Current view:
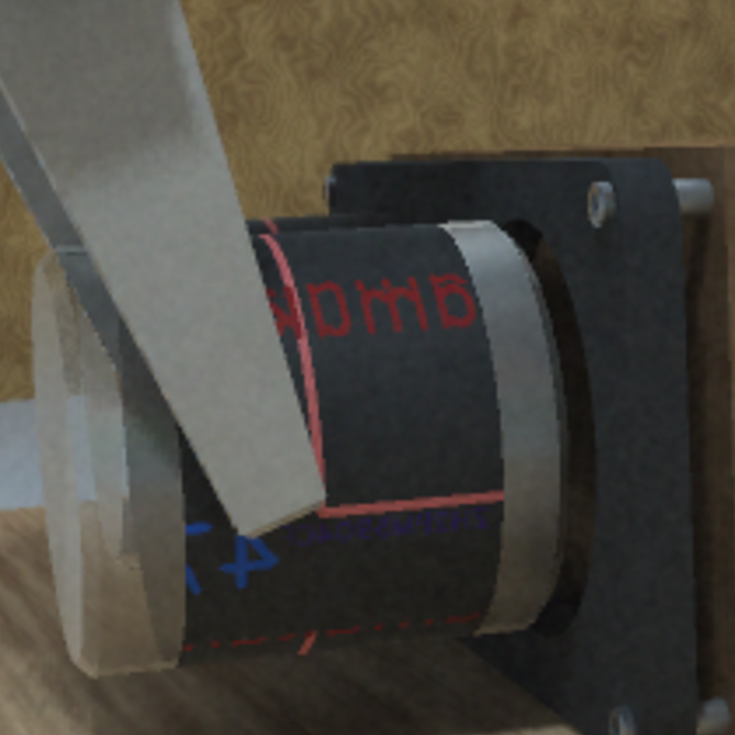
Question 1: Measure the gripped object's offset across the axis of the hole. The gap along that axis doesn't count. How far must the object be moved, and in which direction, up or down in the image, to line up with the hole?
1 mm down
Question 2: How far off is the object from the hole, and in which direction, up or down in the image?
1 mm up
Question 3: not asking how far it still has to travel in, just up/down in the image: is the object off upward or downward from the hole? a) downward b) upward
b
